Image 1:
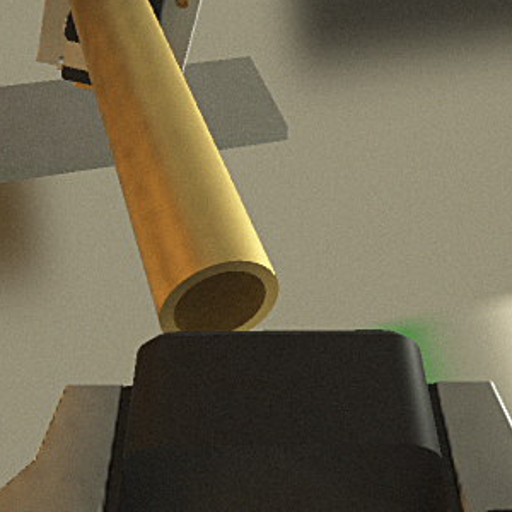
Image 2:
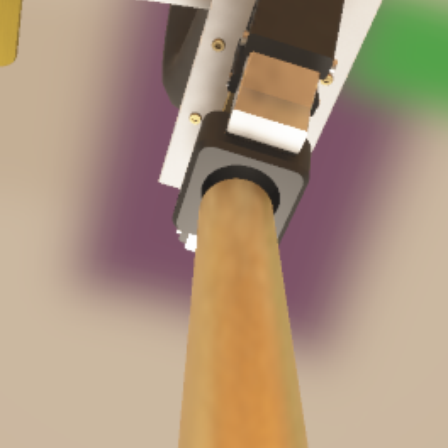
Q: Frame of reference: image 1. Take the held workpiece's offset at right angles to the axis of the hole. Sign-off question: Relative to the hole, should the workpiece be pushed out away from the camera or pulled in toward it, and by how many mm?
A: Out away from the camera, 1.1 mm
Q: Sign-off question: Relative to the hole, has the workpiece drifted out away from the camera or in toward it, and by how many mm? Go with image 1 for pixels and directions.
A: In toward the camera, 1.1 mm
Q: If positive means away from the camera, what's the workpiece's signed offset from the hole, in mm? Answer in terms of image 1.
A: -1.1 mm
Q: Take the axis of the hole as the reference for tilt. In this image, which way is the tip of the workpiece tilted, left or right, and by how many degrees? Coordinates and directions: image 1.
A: Right, 18.7 degrees
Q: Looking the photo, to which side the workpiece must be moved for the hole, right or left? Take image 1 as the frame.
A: Right
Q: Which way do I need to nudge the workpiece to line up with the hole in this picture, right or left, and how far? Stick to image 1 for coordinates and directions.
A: Right, 6.2 mm
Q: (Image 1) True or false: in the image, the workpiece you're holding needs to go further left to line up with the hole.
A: False
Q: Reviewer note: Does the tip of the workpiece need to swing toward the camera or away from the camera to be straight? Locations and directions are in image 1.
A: The tip needs to swing 2.9° away from the camera.
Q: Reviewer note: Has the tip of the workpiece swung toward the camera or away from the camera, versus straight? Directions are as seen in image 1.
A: The tip has swung 2.9° toward the camera.
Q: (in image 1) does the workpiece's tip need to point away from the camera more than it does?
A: yes
